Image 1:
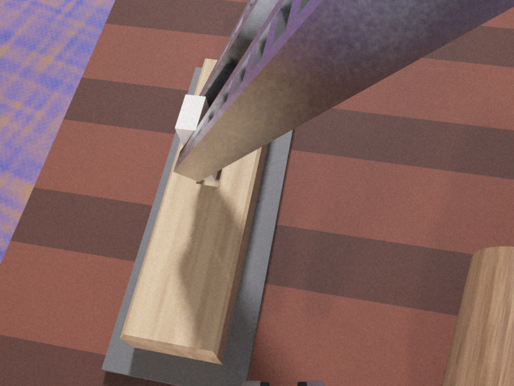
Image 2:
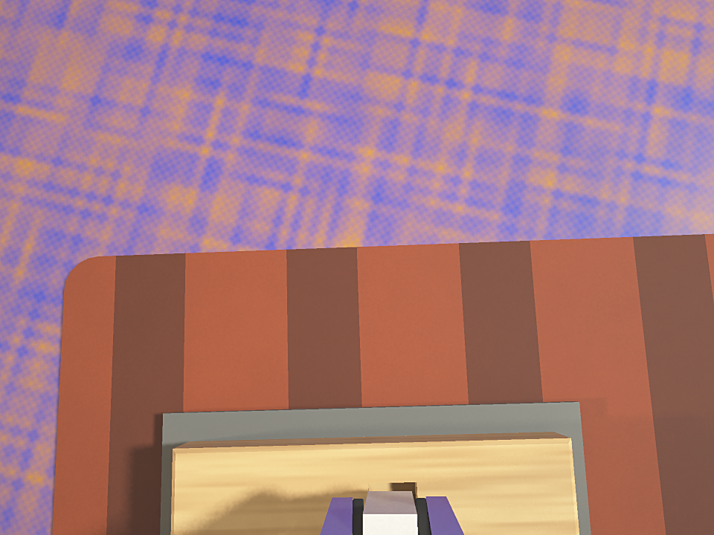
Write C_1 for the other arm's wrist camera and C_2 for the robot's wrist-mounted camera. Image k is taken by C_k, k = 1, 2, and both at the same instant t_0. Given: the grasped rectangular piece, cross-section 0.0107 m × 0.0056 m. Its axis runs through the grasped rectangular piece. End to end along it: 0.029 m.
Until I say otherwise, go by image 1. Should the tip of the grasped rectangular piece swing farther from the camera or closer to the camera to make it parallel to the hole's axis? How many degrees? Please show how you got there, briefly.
If it were straight, the grasped rectangular piece would be seen about 31° from end-on
It's seen about 31° from end-on
Its rear end leans 31 - 31 = 0°
Answer: 0°

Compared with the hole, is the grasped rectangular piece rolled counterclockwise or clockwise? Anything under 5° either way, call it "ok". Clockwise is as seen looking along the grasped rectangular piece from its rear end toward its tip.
ok

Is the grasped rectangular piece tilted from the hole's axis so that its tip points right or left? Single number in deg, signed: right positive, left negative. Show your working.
Tip at (210,165)
20 mm back along its center line: (197,130)
If it were straight, that would be at (201,128)
The difference has a component of 4.2 px left
At about 3.63 px/mm, that's 4.2 / 3.63 = 1.2 mm
Its rear end leans asin(1.2 / 20) = 3° that way, so its tip points right
Answer: 3

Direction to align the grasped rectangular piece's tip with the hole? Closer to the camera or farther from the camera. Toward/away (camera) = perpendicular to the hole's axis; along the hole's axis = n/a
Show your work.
Image 1: tip at (210,165), hole at (211,168)
Image 2: tip at (390,503), hole at (393,497)
Let g be the gap along the axis, d the offset away from image 1's camera, and s the offset to the right in image 1
s ≈ 0.1 mm
In image 1 it looks 1.1 mm out along the axis: 0.51 g + 0.86 d = 1.1
In image 2 it looks -0.9 mm across the axis (right is positive): 0.95 d + 0.31 s = -0.9
Solving: g = 3.8 mm, d = -1.0 mm
Answer: farther
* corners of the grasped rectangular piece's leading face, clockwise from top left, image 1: (206,149), (222,151), (215,181), (197,179)
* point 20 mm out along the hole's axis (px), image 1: (202,133)
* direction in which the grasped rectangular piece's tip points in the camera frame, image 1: [0.10, 0.43, 0.90]
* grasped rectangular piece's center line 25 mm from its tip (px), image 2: (390,525)
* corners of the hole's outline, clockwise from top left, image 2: (368,483), (416,482), (418,511), (369,513)
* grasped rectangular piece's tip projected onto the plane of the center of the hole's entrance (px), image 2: (389,499)
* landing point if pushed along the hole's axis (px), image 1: (212,171)
